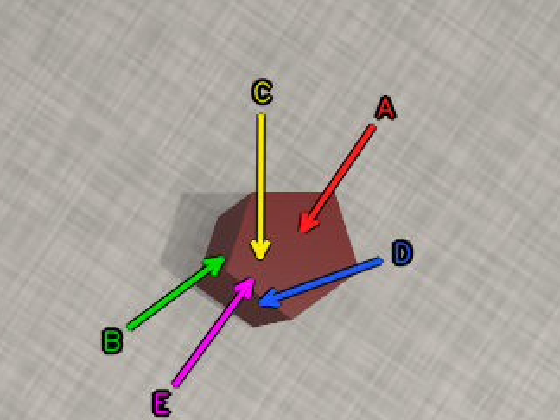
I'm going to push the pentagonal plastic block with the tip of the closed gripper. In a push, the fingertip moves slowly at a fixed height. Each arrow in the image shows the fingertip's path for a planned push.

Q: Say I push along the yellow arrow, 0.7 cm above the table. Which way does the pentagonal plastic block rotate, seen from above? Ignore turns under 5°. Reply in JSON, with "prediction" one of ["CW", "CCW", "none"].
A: {"prediction": "none"}
